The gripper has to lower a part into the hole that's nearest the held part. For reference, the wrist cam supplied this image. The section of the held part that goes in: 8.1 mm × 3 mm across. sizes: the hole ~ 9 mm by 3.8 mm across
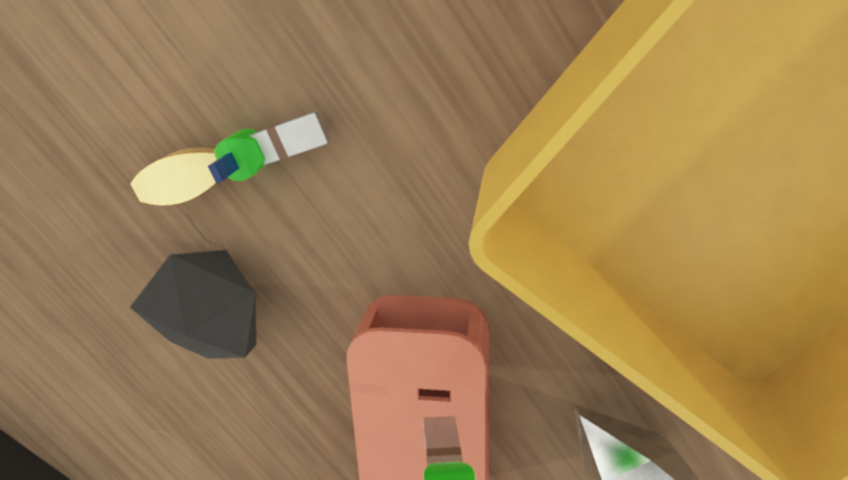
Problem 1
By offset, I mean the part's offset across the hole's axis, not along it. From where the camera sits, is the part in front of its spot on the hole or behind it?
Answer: in front

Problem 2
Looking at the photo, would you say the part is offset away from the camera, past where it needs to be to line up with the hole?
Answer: No

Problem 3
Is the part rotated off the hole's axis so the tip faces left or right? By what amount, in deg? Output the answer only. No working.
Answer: 12.6° left

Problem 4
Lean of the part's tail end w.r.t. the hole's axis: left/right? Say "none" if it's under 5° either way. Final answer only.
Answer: Right

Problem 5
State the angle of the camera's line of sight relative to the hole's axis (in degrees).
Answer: 39.1

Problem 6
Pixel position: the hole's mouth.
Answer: [434, 395]

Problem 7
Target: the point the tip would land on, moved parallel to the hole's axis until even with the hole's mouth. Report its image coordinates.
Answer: [444, 395]

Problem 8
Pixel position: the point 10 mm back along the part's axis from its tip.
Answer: [442, 448]

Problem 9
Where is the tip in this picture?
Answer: [439, 421]

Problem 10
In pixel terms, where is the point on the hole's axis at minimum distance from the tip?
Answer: [428, 420]

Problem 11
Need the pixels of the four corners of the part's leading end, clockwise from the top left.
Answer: [423, 417], [454, 415], [454, 424], [423, 426]

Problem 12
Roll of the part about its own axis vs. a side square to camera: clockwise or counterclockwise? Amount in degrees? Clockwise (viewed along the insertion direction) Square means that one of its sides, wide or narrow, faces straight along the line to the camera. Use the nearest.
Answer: 6.9° clockwise

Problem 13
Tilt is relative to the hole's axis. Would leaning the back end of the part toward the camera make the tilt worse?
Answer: Yes

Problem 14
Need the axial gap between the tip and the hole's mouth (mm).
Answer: 10.3

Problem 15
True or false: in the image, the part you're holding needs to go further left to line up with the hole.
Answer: True

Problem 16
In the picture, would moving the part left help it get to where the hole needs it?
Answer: Yes
